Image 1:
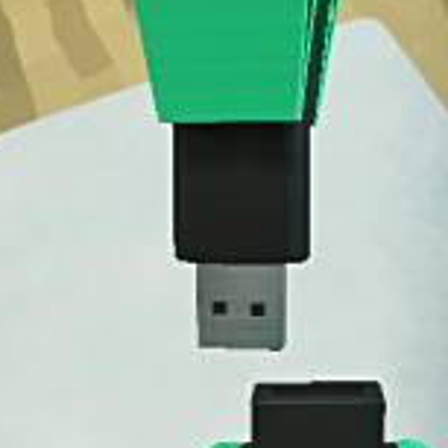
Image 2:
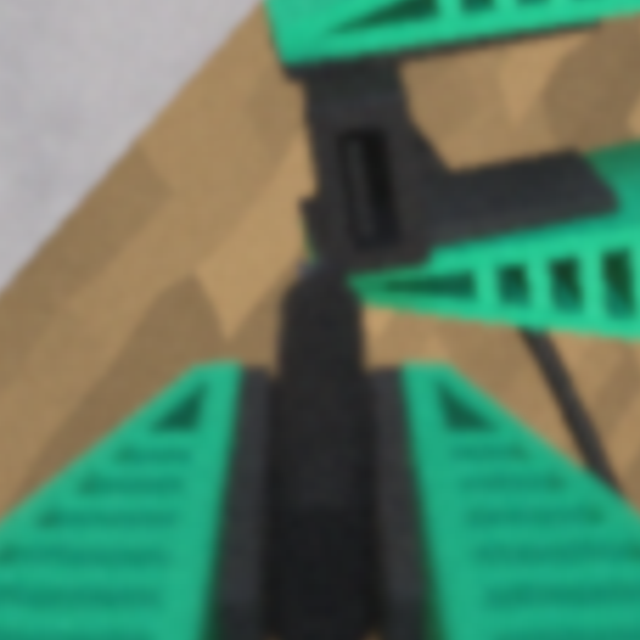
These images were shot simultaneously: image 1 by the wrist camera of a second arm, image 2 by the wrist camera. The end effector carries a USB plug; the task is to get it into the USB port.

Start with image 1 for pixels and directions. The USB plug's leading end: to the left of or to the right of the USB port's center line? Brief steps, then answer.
Tip at (242, 346), USB port at (317, 390)
Gap along the axis ≈ 4.6 mm
Pushed straight in, it lands at (243, 379)
Its miss has a component of 73.8 px to the left
Scale that way ≈ 7.31 px/mm
Offset = 73.8 / 7.31 = 10.1 mm
=> left
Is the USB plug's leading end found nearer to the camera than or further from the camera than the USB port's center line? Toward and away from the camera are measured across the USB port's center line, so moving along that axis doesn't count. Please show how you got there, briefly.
Image 1: tip at (242, 346), USB port at (317, 390)
Image 2: tip at (321, 319), USB port at (368, 190)
Let g be the gap along the axis, d the offset away from image 1's camera, and s the offset to the right in image 1
s ≈ -10.1 mm
In image 1 it looks 6.1 mm out along the axis: 0.96 g + 0.27 d + 0.01 s = 6.1
In image 2 it looks -6.3 mm across the axis (right is positive): -1.0 d - 0.04 s = -6.3
Solving: g = 4.6 mm, d = 6.7 mm
=> further
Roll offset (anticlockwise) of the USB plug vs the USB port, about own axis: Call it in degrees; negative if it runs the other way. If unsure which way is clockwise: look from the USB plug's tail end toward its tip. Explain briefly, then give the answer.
Across its tip, its midline runs from (201, 345) to (285, 348)
Matched to the USB port, that would run from (200, 346) to (285, 346)
So it's rolled about 8° clockwise
=> -8
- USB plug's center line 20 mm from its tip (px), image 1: (241, 202)
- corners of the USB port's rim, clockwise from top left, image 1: (272, 385), (362, 385), (364, 394), (270, 395)
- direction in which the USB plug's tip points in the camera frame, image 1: [0.00, 0.99, 0.16]
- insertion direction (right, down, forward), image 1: [0.01, 0.98, 0.19]
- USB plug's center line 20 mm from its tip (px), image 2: (321, 411)
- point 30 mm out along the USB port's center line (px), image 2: (388, 313)
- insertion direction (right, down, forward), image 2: [0.01, -0.30, 0.95]
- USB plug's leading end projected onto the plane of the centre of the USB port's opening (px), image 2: (320, 300)
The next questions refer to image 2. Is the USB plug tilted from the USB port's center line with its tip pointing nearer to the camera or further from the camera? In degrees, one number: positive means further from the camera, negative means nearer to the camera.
1
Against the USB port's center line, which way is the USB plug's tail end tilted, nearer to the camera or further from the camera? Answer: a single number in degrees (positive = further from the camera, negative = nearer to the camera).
-1
